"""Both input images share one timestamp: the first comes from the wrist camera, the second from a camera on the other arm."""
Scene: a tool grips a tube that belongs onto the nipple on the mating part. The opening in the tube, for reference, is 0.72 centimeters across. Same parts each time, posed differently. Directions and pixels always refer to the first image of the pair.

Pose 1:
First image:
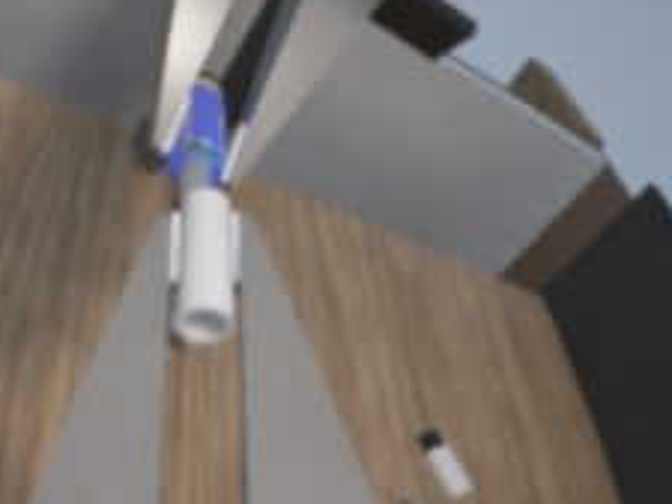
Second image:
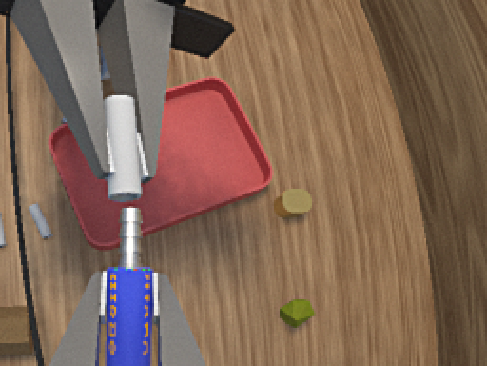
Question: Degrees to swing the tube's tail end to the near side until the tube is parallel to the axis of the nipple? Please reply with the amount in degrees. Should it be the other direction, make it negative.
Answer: +9.2

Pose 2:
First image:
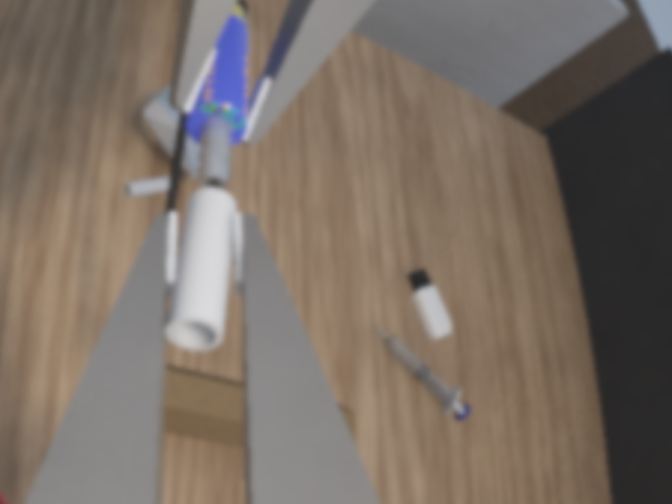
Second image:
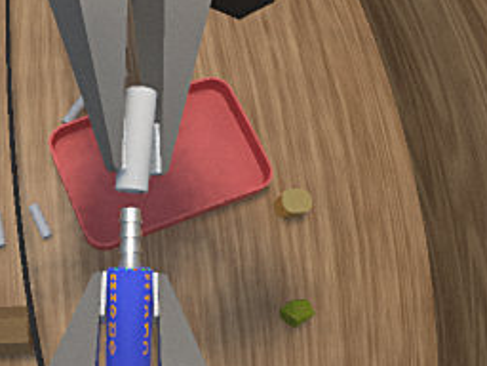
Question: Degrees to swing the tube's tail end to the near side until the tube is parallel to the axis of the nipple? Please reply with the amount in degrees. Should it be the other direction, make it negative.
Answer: -3.7

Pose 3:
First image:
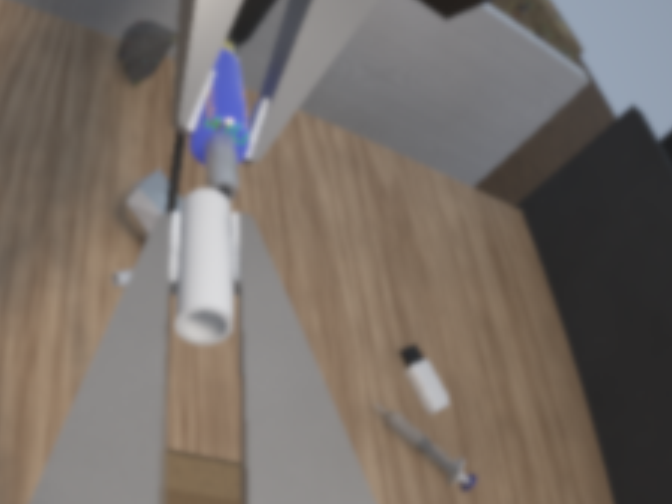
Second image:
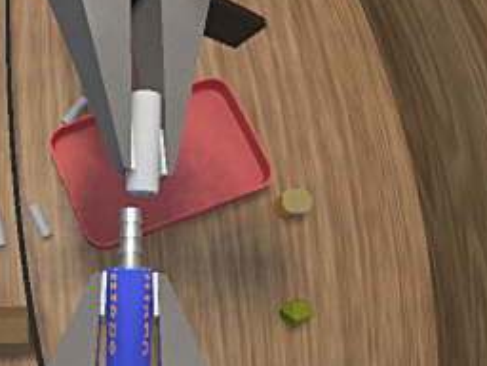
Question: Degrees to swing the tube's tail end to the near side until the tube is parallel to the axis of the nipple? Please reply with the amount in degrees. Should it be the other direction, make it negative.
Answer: -0.1

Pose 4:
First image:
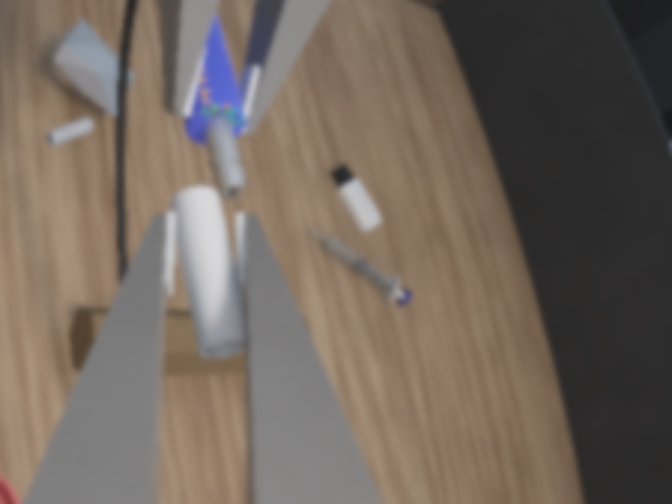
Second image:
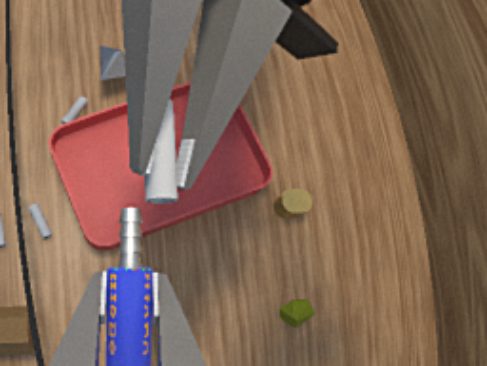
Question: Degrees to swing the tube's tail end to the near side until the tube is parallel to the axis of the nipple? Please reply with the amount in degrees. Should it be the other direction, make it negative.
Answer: +3.0
